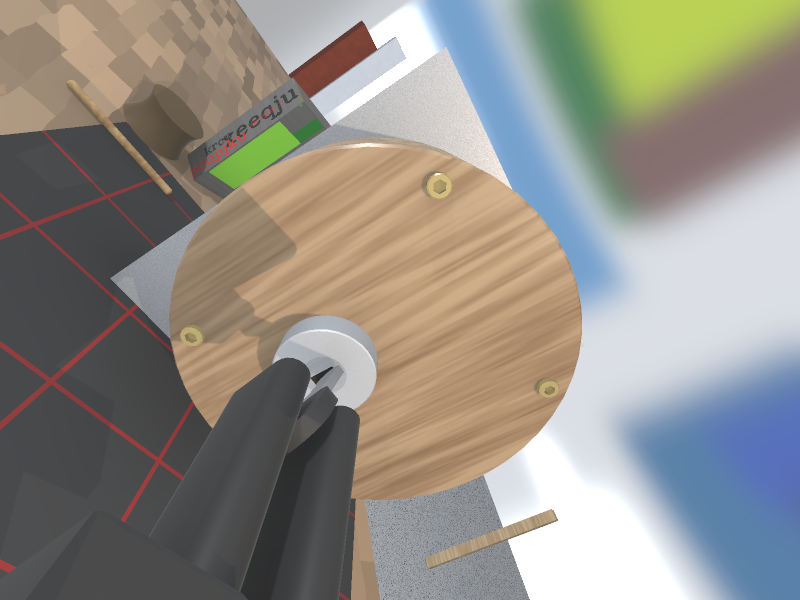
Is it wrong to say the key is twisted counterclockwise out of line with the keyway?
No
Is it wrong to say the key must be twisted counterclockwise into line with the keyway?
Yes
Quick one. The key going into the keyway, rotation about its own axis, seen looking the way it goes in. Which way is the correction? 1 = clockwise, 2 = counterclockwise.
1
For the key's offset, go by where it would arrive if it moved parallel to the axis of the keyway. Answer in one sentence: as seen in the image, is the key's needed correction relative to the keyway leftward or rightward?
Its needed correction is leftward.
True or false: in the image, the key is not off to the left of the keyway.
True
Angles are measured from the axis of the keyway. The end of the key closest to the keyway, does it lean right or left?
It leans right.
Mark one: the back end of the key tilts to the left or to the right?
left
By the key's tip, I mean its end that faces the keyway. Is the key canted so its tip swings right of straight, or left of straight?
Right
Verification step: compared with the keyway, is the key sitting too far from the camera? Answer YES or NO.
NO
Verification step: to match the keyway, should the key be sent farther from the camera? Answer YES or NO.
YES
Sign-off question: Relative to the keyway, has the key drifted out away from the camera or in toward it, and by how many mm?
In toward the camera, 3 mm
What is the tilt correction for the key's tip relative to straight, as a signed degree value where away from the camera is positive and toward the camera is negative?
-18°
